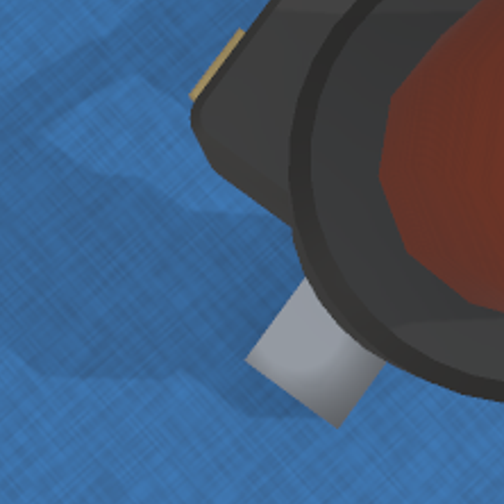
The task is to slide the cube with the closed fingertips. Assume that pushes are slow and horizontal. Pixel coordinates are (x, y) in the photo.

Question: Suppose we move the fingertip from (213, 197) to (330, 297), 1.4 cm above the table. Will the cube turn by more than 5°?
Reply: Yes
